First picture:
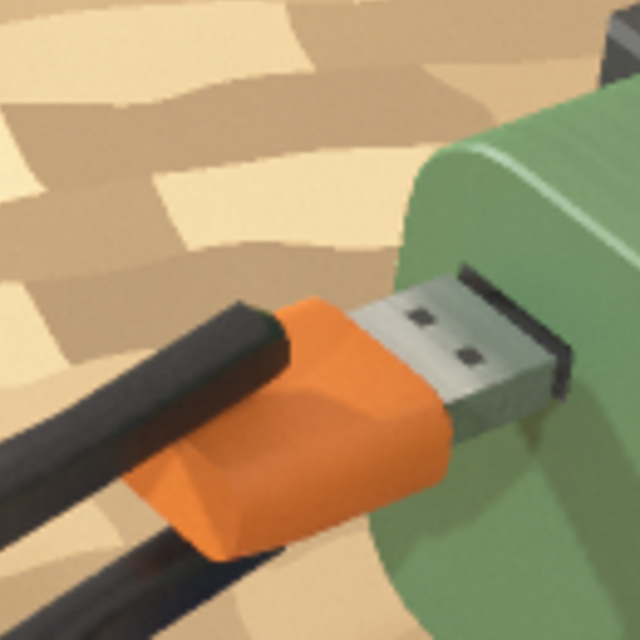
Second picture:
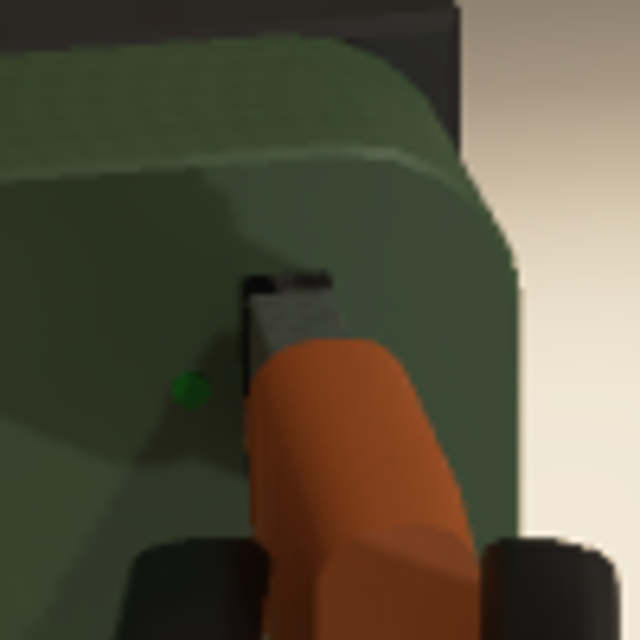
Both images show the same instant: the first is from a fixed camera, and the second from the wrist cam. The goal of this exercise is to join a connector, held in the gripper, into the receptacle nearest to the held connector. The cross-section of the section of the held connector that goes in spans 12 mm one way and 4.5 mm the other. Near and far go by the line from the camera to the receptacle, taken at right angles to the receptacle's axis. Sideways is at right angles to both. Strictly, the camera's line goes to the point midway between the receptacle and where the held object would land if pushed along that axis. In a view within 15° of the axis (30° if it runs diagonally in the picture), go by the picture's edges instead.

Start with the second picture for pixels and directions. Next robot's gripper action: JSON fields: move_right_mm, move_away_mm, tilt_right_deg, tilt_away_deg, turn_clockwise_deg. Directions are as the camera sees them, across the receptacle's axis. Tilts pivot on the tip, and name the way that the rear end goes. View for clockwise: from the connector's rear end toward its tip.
{"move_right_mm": 0.0, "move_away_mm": -0.1, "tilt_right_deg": 0, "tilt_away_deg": 0, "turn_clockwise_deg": 0}
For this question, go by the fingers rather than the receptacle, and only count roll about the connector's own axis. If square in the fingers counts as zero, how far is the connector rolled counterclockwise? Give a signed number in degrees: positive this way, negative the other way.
0
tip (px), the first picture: x=499, y=338
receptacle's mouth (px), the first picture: x=512, y=332
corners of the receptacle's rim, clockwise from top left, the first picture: x=461, y=259, x=575, y=349, x=565, y=406, x=452, y=314
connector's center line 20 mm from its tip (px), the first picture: x=291, y=422
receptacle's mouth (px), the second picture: x=288, y=379
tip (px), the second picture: x=292, y=393
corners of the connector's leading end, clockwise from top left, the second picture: x=246, y=294, x=331, y=286, x=337, y=488, x=255, y=496
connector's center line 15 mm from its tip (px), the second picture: x=339, y=518
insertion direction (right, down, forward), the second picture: [-0.23, -0.44, 0.87]
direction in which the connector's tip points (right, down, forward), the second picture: [-0.23, -0.45, 0.86]
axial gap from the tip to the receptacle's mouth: 1.4 mm
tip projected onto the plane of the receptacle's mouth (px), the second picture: x=288, y=382
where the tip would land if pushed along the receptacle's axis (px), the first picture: x=514, y=333
